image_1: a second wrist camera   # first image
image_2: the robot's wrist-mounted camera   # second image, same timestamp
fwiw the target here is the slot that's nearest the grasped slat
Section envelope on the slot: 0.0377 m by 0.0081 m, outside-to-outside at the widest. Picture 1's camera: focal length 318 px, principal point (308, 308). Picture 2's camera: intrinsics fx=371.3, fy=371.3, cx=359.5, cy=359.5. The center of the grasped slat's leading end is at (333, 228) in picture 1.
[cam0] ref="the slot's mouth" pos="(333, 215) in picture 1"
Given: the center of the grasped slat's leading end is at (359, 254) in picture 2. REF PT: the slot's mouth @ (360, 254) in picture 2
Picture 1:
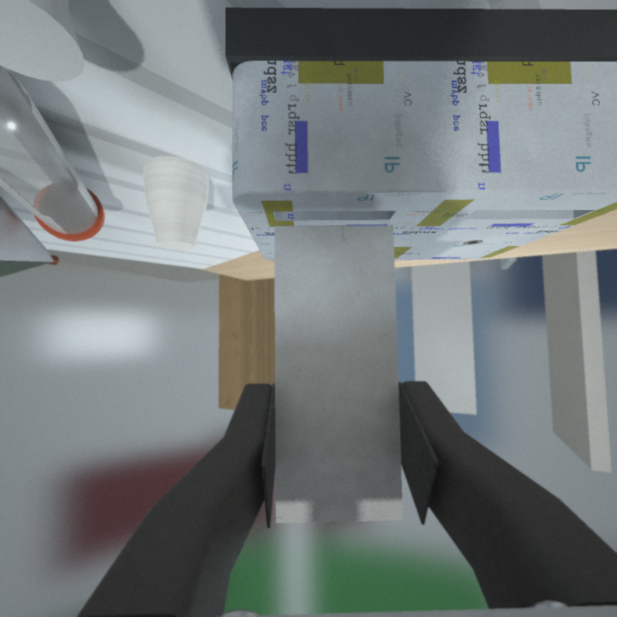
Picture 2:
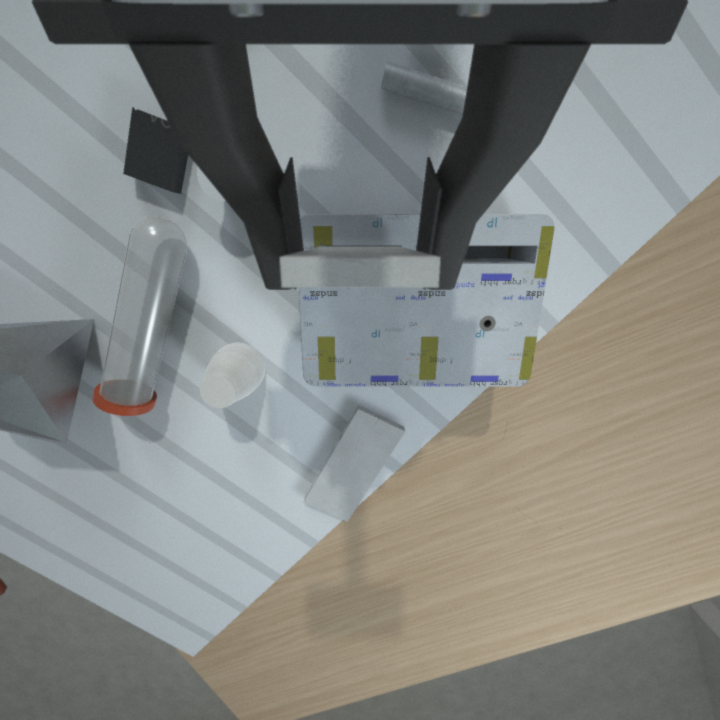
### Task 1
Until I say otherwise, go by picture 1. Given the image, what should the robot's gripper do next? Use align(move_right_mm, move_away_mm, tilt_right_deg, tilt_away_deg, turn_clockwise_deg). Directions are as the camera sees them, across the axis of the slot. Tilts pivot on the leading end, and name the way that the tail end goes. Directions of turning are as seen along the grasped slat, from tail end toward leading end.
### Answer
align(0.3, 0.4, 0, 0, 0)
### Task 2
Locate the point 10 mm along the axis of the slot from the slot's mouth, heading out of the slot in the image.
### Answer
(334, 246)
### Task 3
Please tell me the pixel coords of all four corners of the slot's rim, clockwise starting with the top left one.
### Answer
(273, 211), (396, 210), (389, 219), (275, 220)
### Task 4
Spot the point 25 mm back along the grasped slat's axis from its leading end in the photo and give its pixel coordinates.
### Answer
(334, 307)
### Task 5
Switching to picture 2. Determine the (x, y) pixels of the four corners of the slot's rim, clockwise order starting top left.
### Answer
(319, 245), (402, 245), (401, 263), (320, 263)
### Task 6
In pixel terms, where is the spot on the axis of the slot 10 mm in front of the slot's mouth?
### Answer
(360, 256)
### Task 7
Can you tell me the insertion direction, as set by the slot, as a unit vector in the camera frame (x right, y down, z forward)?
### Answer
[0.00, -0.33, 0.95]
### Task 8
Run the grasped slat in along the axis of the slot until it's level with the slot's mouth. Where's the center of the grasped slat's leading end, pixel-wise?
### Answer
(359, 253)
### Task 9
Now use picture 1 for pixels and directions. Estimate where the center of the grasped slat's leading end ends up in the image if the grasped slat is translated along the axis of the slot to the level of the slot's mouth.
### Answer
(332, 215)
